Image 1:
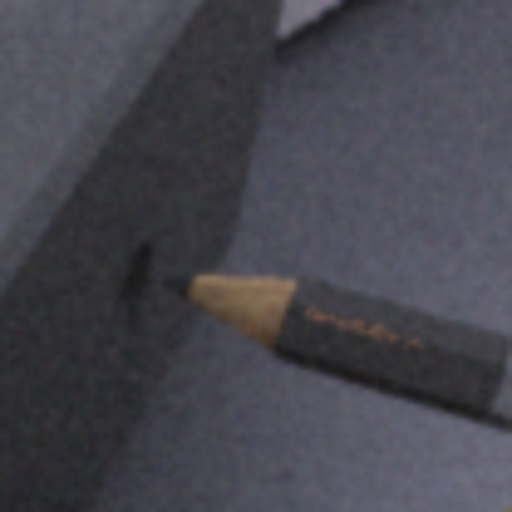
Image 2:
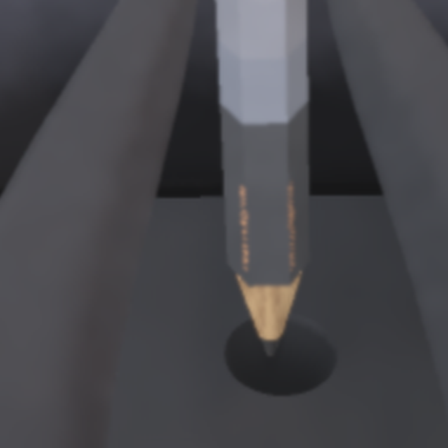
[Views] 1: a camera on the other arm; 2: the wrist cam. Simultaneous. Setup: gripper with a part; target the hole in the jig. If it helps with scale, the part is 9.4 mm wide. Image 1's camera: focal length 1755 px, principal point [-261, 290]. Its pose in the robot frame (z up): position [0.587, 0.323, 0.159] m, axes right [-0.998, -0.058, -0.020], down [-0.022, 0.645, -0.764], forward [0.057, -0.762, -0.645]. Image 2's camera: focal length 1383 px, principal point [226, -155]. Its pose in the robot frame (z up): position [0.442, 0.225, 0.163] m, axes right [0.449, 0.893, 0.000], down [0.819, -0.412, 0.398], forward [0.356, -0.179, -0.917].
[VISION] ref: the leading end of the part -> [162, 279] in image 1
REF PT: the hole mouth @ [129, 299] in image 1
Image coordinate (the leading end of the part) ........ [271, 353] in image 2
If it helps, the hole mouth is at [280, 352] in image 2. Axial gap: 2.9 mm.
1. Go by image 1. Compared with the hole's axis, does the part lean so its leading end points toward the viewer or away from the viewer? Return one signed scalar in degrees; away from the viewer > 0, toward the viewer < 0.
-1
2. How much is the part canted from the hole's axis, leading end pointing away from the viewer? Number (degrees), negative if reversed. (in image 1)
-1
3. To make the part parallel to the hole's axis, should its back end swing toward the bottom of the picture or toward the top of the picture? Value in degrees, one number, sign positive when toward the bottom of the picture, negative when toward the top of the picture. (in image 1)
0
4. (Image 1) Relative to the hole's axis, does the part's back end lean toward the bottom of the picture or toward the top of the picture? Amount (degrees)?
0°
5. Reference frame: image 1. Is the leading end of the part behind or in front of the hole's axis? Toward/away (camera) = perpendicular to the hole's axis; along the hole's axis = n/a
In front
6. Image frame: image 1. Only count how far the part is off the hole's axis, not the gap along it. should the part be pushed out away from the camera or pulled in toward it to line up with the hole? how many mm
pushed out away from the camera, 1.0 mm
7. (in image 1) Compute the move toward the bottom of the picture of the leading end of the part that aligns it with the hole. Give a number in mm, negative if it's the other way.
3.2
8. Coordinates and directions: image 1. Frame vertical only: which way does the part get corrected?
Toward the bottom
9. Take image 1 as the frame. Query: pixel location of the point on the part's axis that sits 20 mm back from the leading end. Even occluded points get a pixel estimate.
[349, 336]
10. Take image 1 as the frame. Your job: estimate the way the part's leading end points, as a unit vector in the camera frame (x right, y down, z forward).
[-0.88, -0.30, 0.36]
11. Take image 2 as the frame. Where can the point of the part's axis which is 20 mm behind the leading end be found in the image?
[267, 215]
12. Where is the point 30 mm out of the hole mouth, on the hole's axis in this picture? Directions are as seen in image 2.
[281, 147]
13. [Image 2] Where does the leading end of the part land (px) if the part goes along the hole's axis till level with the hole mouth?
[271, 371]
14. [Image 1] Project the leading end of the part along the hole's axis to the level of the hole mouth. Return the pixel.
[137, 271]
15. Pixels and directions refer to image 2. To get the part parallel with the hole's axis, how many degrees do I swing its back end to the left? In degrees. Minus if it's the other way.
-1
